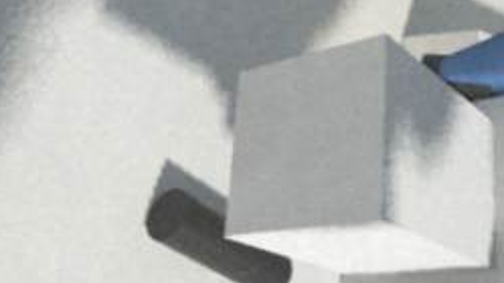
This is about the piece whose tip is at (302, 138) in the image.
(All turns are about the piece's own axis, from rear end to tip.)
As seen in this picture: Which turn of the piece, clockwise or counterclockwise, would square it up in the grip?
Clockwise
